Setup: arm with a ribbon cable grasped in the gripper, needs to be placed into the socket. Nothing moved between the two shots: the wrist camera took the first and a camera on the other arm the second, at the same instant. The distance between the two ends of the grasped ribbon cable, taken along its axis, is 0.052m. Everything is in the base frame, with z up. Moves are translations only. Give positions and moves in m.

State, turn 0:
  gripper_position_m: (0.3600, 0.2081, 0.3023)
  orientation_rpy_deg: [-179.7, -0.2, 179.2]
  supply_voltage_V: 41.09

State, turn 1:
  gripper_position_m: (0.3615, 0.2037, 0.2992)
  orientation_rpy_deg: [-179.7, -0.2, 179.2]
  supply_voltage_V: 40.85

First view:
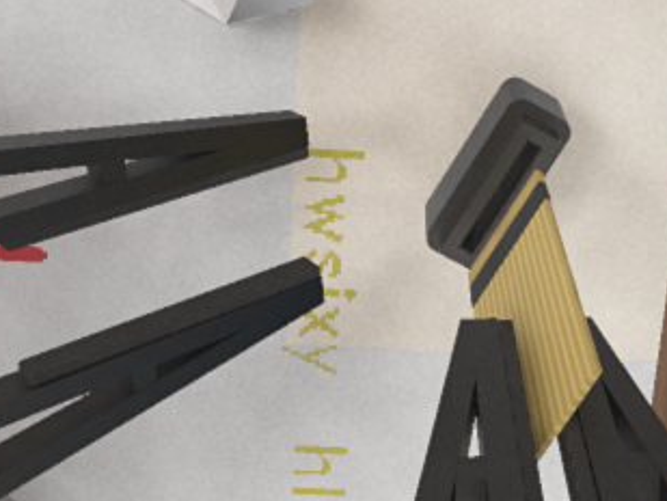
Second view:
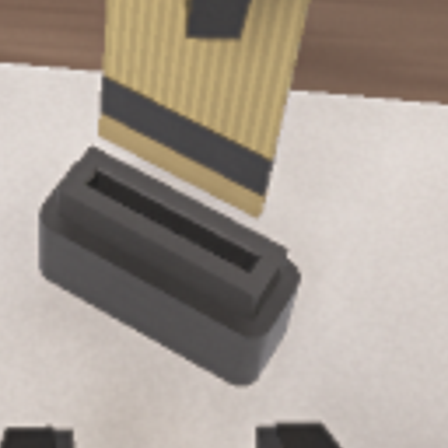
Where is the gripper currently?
(0.3615, 0.2037, 0.2992)
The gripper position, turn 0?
(0.3600, 0.2081, 0.3023)
